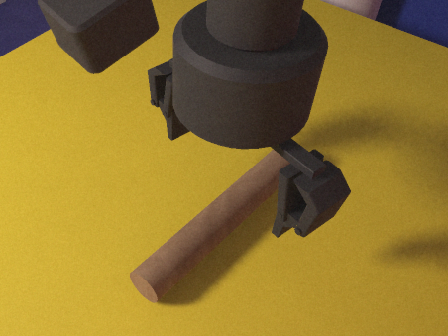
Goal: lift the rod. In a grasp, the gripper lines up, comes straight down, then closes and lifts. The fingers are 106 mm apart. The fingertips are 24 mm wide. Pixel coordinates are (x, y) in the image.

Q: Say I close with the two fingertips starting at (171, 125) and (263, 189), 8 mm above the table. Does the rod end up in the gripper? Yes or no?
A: No
